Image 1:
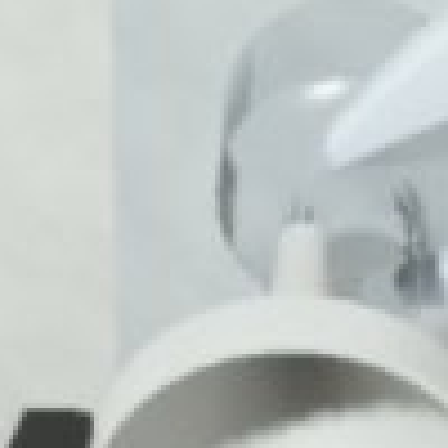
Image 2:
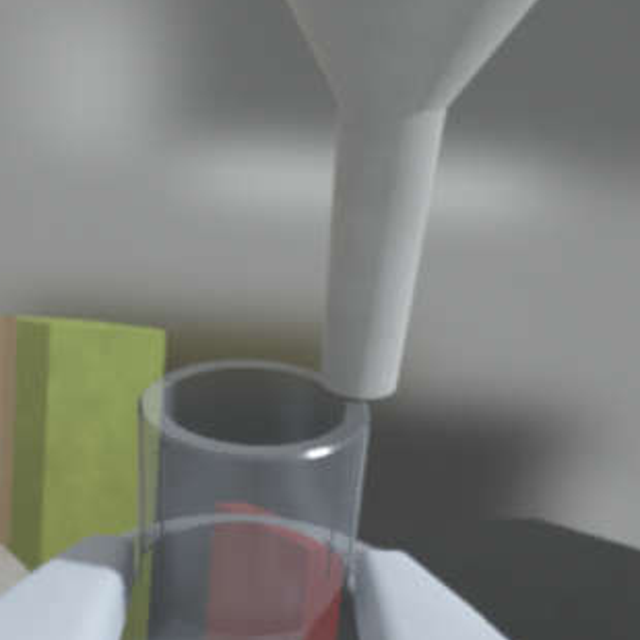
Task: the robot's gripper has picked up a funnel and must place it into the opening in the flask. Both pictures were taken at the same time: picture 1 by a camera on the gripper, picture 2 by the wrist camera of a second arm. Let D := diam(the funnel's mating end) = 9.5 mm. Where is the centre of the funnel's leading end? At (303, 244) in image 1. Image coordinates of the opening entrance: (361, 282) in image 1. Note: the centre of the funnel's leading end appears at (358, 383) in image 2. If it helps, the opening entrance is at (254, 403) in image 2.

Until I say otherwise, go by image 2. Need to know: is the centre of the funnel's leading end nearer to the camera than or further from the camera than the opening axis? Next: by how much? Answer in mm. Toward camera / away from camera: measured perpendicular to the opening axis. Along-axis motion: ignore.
further, 5.5 mm

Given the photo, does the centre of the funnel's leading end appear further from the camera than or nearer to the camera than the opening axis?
further

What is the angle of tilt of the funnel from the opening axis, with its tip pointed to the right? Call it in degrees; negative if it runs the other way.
-1

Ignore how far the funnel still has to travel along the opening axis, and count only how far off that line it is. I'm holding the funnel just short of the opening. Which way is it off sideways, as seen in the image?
Right.

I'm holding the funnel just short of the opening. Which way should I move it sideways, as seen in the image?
Left.
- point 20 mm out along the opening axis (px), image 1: (367, 352)
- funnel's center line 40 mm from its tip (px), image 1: (298, 394)
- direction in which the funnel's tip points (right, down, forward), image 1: [0.01, -0.63, 0.78]
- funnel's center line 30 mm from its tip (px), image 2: (396, 61)
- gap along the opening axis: 0.6 mm
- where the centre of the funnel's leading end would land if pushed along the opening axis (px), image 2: (357, 388)
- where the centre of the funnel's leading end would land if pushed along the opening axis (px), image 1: (303, 242)
